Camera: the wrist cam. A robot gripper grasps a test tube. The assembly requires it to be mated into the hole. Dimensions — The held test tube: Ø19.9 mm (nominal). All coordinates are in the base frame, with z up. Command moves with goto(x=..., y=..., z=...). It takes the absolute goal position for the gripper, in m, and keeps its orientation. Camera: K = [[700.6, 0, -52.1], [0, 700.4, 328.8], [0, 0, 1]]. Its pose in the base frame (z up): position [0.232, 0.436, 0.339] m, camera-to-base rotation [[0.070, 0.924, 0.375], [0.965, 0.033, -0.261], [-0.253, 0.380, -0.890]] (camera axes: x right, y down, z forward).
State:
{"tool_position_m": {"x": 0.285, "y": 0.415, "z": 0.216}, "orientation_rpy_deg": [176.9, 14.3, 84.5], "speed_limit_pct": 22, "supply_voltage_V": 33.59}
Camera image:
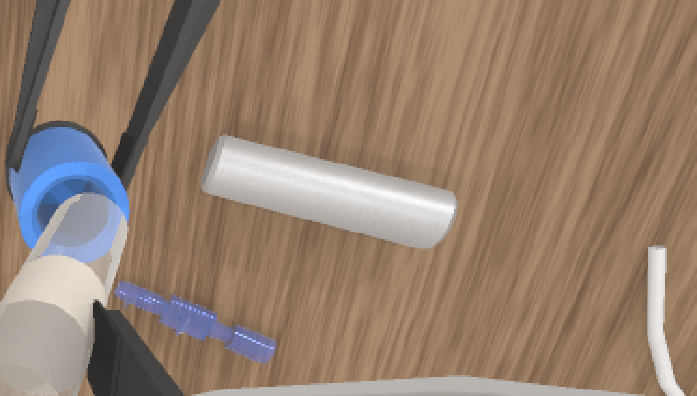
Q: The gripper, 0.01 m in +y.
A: goto(x=0.285, y=0.425, z=0.216)
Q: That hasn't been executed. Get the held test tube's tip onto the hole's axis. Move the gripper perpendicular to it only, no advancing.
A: goto(x=0.290, y=0.414, z=0.215)
